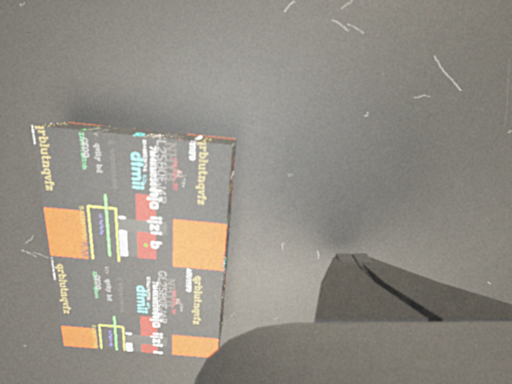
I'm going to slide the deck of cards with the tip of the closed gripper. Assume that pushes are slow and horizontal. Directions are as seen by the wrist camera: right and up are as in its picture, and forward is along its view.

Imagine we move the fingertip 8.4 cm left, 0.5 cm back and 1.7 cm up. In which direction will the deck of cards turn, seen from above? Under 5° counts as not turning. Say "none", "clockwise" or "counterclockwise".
counterclockwise

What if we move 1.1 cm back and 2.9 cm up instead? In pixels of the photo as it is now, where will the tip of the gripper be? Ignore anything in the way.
[360, 196]
